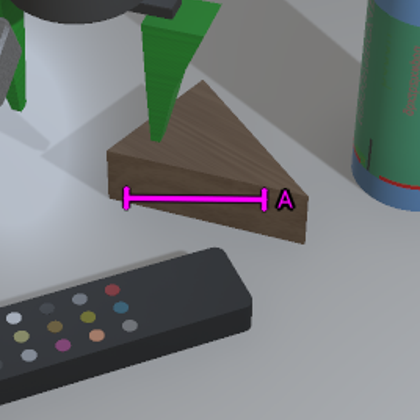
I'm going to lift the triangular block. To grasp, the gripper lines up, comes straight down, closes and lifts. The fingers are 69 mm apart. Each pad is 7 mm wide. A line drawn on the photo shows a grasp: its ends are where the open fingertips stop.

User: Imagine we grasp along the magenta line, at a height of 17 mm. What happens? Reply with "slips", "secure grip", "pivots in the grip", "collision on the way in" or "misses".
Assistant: collision on the way in
